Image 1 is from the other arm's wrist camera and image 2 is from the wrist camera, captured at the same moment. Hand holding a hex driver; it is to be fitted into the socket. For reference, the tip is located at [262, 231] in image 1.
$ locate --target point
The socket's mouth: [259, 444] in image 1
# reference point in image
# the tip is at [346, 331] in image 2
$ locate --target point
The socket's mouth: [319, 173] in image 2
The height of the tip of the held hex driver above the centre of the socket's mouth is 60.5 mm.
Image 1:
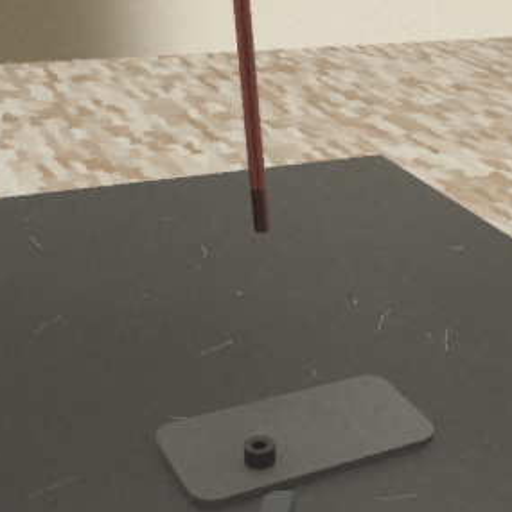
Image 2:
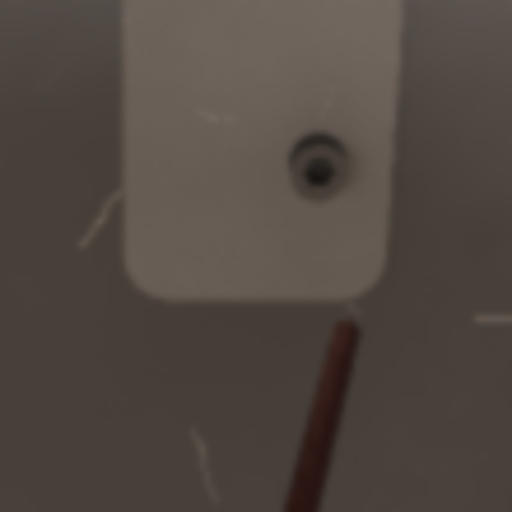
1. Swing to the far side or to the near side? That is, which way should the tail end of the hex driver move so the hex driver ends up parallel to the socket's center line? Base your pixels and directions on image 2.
far side
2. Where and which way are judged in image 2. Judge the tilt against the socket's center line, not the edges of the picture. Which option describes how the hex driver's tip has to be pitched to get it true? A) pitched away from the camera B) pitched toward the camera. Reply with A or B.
B
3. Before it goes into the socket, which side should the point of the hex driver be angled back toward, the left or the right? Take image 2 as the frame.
It should be angled back toward the left.
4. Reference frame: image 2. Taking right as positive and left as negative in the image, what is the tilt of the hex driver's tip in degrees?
9°
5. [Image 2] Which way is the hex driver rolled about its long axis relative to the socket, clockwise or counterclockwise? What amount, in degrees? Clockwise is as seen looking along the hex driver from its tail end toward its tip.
Hard to tell from this view: probably between 8° clockwise and 35° counterclockwise. I'd look again from closer, or from another side.
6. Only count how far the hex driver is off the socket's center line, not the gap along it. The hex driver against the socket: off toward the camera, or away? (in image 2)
toward the camera
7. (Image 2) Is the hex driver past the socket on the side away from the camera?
No
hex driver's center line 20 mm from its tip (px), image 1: [254, 143]
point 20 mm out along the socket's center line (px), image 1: [256, 381]
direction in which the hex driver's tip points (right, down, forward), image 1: [0.02, 0.90, 0.43]
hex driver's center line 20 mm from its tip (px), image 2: [328, 404]
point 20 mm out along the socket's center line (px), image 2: [327, 227]
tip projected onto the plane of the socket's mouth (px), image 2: [319, 152]
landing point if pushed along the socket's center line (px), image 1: [270, 441]
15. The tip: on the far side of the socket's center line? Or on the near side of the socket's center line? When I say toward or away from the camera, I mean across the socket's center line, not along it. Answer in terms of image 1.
far side
